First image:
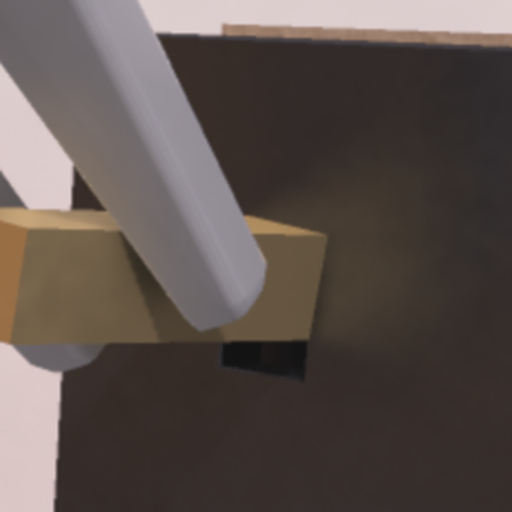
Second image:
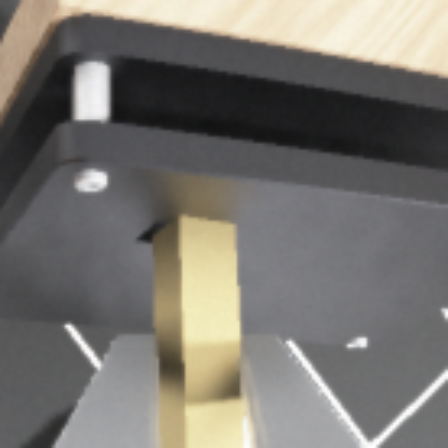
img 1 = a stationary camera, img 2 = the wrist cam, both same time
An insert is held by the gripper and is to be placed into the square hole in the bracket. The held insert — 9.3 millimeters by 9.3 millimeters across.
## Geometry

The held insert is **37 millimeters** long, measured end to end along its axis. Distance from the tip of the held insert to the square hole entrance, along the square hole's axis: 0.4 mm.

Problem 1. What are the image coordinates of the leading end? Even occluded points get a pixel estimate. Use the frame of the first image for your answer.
(277, 277)
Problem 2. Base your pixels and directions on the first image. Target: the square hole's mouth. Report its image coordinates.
(264, 319)
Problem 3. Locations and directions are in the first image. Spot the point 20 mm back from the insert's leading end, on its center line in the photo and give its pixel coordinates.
(124, 275)
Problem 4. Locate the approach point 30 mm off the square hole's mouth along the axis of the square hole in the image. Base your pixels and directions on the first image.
(28, 336)
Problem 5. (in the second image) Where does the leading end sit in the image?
(193, 230)
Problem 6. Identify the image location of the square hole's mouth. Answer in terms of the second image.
(175, 235)
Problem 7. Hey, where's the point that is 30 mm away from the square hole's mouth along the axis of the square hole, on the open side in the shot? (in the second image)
(178, 426)
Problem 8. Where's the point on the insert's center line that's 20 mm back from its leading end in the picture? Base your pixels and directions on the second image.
(197, 356)
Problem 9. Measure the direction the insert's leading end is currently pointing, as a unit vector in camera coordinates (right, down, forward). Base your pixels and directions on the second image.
[-0.03, -0.95, 0.32]
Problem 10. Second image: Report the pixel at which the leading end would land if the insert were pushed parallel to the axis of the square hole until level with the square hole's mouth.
(193, 228)
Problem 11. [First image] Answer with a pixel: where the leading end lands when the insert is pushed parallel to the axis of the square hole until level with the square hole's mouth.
(280, 276)
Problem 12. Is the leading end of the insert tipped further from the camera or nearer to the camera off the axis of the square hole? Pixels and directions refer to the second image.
further
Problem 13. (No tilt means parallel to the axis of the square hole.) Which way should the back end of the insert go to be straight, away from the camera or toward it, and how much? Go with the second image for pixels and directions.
Away from the camera, 2.2 degrees.
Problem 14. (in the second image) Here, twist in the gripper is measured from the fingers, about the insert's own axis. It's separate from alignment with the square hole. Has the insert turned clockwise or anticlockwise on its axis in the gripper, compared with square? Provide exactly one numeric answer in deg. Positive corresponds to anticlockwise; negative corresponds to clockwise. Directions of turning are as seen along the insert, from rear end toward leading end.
-24.9
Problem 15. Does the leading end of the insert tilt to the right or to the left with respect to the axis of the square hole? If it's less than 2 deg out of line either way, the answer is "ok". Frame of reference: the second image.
ok
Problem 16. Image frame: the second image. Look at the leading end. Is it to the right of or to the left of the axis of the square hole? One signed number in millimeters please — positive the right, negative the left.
2.8
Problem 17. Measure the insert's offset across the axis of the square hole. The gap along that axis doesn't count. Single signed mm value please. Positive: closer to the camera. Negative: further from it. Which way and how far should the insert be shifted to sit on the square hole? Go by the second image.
-3.2
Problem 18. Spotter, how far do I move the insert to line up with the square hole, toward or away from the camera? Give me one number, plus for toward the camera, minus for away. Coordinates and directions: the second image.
-3.2 mm
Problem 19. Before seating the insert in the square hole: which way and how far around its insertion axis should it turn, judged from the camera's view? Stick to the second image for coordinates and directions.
counterclockwise 5.7°
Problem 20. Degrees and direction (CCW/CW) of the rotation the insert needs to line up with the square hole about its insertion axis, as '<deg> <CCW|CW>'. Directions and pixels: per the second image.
5.7 CCW
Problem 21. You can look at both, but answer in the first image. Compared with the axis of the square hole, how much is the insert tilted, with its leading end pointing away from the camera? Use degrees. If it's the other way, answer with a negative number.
0.4
